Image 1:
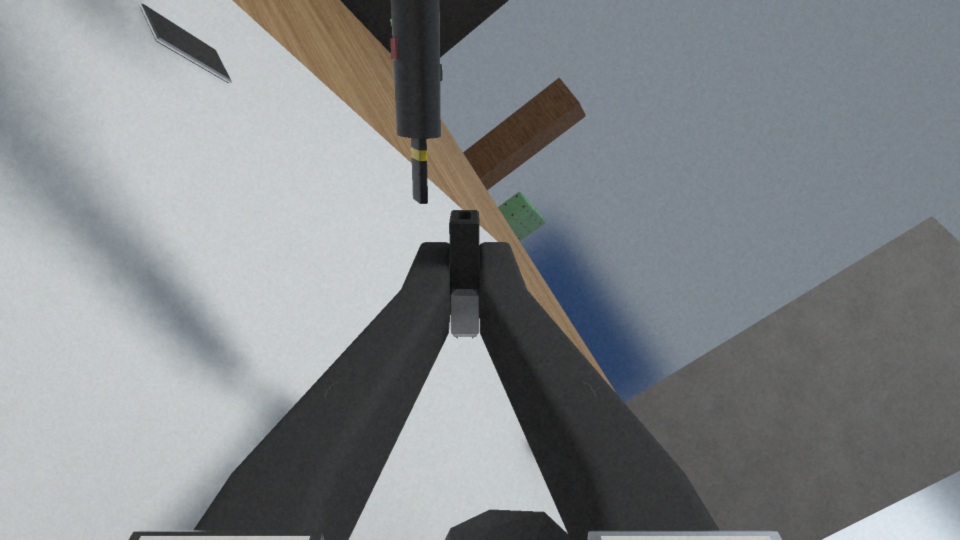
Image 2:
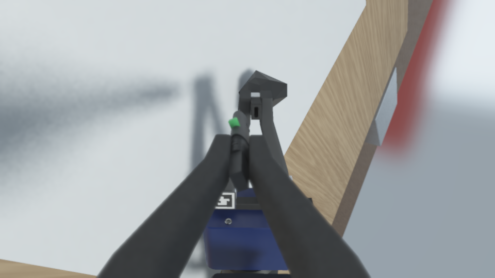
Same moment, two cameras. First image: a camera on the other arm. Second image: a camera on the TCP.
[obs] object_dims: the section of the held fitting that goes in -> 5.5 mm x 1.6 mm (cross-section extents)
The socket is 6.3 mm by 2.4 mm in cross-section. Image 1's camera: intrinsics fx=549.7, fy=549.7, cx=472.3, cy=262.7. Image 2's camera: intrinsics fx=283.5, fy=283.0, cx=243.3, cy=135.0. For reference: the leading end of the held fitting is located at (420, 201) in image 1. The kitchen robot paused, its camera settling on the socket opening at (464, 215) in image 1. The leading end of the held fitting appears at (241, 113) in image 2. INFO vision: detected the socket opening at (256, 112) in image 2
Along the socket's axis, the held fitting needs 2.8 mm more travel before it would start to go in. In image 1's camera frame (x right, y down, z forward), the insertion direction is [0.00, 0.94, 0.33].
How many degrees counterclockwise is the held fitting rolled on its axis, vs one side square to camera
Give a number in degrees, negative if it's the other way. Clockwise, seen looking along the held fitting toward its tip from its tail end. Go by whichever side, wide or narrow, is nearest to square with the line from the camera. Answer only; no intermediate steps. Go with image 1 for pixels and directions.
+16

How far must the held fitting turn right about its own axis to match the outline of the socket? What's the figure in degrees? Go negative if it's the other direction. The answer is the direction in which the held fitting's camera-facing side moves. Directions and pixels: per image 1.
-21

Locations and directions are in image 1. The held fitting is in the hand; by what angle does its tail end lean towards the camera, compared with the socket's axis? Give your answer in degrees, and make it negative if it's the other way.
0

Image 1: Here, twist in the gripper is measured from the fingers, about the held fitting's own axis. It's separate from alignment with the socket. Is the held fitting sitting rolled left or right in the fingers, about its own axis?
Right
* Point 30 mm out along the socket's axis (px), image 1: (463, 46)
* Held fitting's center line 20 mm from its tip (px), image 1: (417, 89)
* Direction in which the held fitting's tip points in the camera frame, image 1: [0.00, 0.94, 0.33]
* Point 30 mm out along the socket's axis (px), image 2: (258, 134)
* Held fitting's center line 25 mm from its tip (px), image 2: (240, 132)
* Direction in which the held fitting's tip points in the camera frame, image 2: [0.00, -0.41, 0.91]
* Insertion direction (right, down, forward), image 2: [0.01, -0.41, 0.91]
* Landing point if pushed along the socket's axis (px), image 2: (241, 112)
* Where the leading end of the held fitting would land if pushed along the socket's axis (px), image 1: (420, 215)
